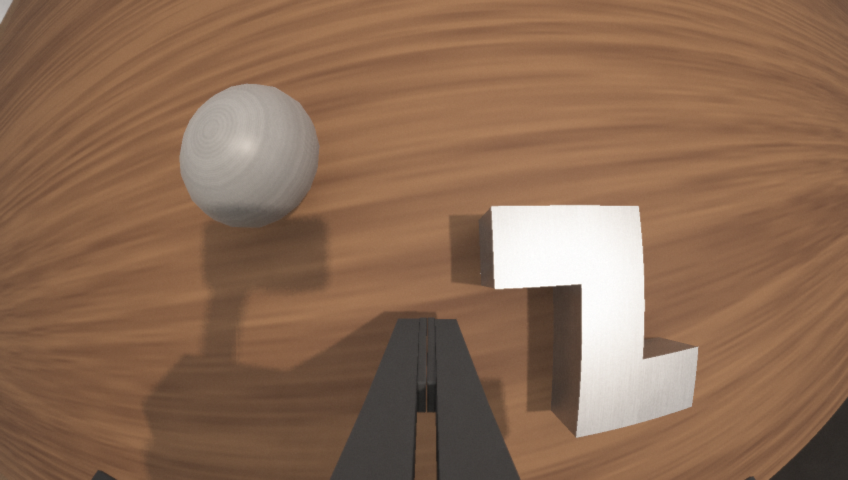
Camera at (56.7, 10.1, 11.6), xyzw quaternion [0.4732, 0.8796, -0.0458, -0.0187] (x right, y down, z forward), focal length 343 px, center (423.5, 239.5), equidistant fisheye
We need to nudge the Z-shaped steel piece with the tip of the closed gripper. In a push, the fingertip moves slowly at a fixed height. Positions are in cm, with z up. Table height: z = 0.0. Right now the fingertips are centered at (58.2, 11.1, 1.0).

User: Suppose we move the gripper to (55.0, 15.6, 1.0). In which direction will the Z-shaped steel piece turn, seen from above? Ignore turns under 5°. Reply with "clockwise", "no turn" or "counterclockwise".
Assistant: no turn
